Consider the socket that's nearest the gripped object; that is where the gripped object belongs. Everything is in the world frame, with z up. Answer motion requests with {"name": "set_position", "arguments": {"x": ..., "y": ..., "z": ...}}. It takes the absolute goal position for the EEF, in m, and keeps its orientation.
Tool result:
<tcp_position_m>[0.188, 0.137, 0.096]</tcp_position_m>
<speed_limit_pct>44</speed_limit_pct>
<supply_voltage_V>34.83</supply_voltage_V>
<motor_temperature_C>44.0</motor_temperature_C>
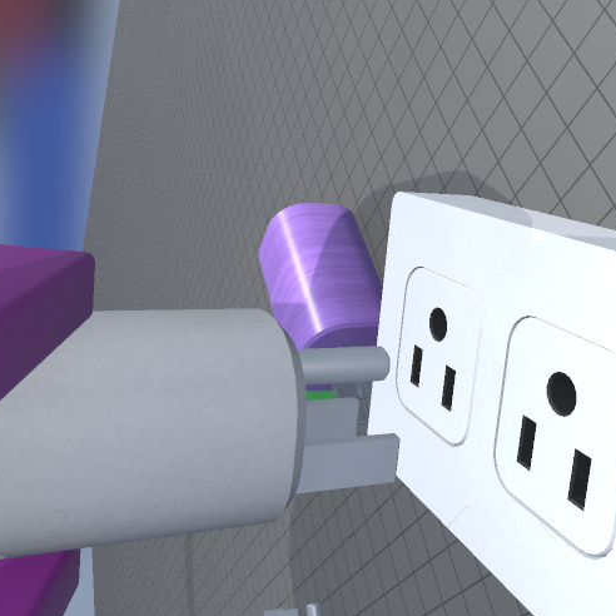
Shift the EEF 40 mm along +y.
{"name": "set_position", "arguments": {"x": 0.188, "y": 0.177, "z": 0.096}}

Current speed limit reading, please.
44%
